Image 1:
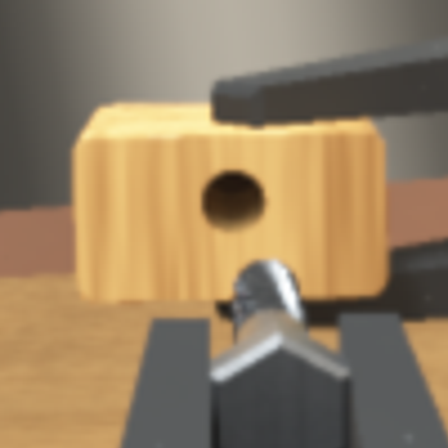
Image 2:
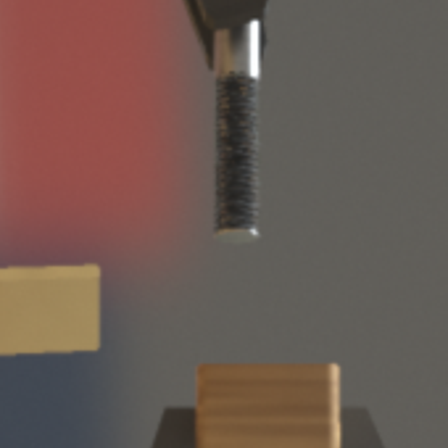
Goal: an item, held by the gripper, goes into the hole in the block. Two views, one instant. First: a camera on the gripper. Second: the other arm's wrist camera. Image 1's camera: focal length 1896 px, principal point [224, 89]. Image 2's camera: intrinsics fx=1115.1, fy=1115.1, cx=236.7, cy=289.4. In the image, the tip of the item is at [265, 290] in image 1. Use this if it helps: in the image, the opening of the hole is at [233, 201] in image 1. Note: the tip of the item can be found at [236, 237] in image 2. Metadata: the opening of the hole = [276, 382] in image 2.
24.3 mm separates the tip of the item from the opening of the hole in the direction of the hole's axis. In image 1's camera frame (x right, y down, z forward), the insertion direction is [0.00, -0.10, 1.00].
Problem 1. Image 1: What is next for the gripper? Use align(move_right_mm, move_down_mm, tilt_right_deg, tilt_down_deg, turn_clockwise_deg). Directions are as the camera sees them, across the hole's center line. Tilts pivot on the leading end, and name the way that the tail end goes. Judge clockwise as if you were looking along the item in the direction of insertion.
align(-3.6, -6.7, 0, 0, 0)
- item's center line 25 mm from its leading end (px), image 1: [271, 339]
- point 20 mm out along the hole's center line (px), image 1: [234, 228]
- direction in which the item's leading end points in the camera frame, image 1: [0.00, -0.10, 1.00]
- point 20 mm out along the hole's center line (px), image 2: [275, 266]
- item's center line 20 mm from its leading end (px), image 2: [236, 127]
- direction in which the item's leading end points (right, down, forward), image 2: [0.00, 0.97, -0.22]
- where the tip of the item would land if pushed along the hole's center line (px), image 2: [236, 379]
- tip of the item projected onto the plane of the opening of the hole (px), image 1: [261, 252]
